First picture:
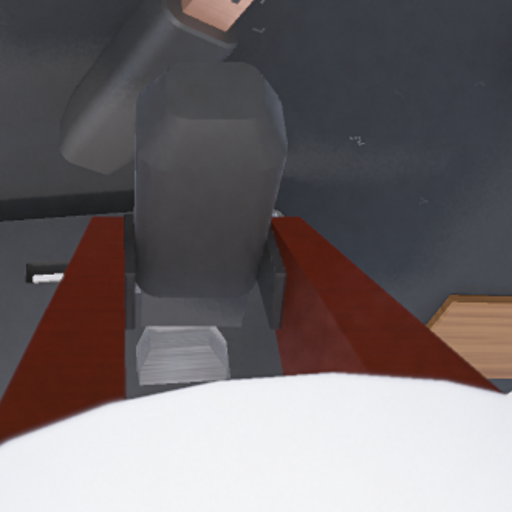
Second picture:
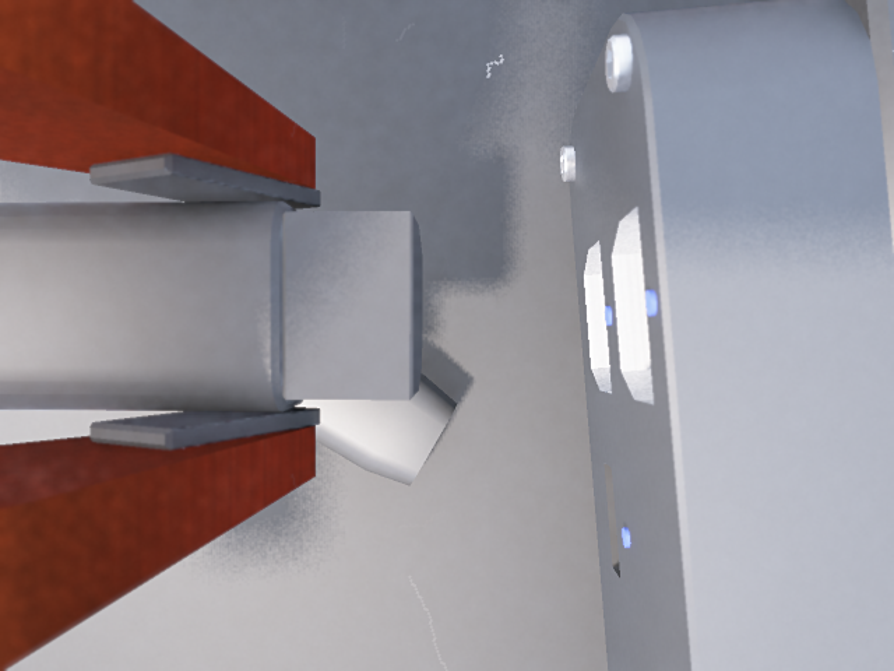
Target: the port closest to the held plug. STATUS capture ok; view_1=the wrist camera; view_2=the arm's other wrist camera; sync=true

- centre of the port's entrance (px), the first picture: (181, 350)
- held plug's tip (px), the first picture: (189, 294)
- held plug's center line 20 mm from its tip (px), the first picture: (198, 223)
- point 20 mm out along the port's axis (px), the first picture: (179, 294)
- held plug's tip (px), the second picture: (417, 307)
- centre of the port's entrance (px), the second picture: (629, 309)
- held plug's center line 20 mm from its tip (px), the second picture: (203, 307)
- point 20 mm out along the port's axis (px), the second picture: (411, 326)
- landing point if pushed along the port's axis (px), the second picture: (627, 291)
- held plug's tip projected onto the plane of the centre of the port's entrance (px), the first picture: (190, 349)
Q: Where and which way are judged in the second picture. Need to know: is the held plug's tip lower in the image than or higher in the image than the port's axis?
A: higher
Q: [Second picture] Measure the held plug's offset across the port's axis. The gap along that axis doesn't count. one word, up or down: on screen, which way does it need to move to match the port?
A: down
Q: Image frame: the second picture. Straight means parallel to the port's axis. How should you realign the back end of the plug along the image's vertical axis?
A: Tilt it down
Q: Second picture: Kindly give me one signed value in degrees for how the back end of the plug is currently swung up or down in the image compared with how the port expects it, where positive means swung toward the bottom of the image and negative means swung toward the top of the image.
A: -4°
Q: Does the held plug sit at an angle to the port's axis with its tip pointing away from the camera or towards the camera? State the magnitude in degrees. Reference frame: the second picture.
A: 1° towards
